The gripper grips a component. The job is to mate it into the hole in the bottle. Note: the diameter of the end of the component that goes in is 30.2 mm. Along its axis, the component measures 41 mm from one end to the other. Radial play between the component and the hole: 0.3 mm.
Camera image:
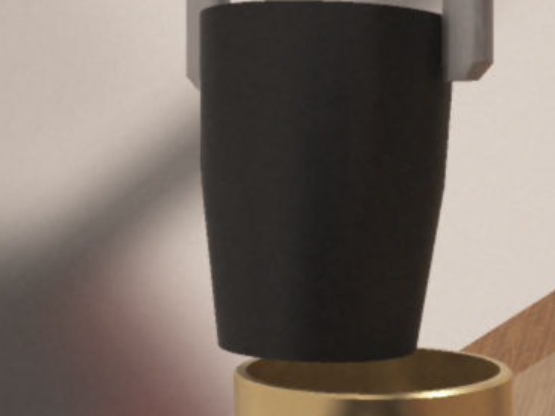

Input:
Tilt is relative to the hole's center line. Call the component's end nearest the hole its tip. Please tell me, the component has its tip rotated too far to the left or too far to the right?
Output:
Too far to the left.
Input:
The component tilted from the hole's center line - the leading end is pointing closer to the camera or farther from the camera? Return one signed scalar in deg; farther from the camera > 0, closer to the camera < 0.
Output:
0
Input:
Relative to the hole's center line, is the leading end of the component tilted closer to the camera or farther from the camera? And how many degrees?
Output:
0°
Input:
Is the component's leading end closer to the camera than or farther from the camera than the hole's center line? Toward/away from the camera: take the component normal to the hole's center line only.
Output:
farther
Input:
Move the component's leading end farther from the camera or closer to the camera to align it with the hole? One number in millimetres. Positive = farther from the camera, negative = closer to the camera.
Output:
-4
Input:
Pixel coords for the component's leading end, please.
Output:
(317, 345)
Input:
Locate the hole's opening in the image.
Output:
(372, 367)
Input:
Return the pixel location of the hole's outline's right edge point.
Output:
(499, 366)
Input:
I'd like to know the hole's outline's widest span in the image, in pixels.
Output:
255 px
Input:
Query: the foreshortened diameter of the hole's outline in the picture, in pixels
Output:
46 px
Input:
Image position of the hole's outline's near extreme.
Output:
(376, 392)
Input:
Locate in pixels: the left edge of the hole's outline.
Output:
(245, 367)
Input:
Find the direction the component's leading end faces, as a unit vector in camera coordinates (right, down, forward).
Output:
[-0.03, 1.00, -0.02]
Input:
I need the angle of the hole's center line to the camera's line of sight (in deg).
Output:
80°
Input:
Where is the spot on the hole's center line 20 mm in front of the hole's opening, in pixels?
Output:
(373, 202)
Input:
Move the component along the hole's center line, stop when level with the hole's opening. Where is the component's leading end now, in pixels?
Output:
(317, 362)
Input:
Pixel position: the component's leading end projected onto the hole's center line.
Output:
(372, 350)
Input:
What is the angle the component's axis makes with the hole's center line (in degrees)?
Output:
2°
